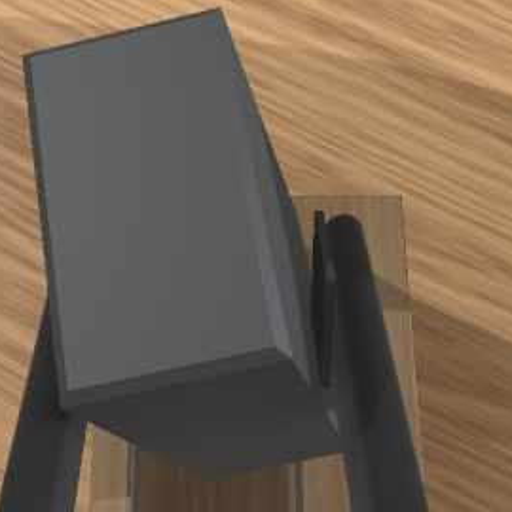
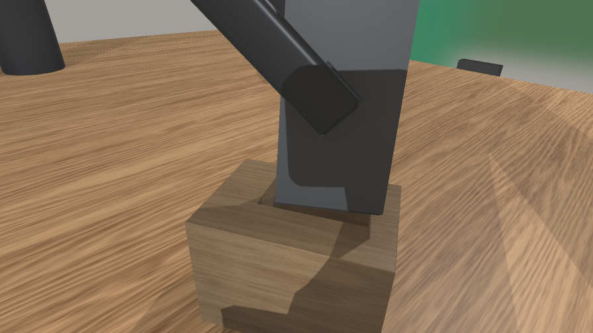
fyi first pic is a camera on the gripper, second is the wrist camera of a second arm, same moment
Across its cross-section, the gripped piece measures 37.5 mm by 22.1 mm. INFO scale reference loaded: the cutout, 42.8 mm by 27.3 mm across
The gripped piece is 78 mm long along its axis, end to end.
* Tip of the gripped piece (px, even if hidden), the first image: x=255, y=344
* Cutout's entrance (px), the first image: x=214, y=382
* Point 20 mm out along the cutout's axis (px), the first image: x=214, y=358
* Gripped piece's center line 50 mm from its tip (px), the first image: x=197, y=264
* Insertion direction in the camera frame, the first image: [0.00, 0.44, 0.90]
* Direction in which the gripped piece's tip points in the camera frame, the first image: [0.18, 0.42, 0.89]
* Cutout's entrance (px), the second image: x=318, y=195
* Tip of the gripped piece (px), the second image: x=328, y=198
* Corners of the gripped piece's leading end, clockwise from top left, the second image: x=286, y=183, x=373, y=193, x=378, y=215, x=278, y=204
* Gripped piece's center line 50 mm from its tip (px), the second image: x=343, y=60
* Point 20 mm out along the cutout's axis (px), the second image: x=322, y=151
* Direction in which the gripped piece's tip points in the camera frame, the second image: [-0.07, 0.94, 0.33]
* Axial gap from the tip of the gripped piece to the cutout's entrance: 4.1 mm
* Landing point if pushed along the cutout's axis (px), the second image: x=327, y=207
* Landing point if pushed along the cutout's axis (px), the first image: x=254, y=350
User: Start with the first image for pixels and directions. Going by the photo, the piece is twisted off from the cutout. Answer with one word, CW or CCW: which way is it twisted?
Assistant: CCW
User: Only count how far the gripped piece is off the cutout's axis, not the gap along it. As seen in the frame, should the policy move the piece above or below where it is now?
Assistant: Below
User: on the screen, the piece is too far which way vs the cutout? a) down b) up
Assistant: b
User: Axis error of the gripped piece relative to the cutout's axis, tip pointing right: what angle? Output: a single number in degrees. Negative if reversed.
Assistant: 10
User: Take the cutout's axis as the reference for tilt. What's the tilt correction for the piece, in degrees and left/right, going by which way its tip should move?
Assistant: 10° left
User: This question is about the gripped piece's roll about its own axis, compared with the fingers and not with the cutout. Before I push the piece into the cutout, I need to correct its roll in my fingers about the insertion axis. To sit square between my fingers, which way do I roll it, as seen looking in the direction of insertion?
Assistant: Clockwise
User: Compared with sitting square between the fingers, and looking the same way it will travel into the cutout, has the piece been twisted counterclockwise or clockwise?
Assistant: counterclockwise
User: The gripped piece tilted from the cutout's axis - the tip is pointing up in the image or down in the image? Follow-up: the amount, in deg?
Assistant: Up, 1 degree
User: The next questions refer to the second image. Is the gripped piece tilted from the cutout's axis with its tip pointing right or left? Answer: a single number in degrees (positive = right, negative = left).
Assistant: -1
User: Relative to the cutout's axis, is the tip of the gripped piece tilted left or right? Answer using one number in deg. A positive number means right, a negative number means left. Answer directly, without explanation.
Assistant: -1
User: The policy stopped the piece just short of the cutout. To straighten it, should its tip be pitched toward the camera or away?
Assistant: Its tip should be pitched away from the camera.
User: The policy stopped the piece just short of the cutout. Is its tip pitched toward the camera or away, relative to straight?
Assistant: Its tip is pitched toward the camera.
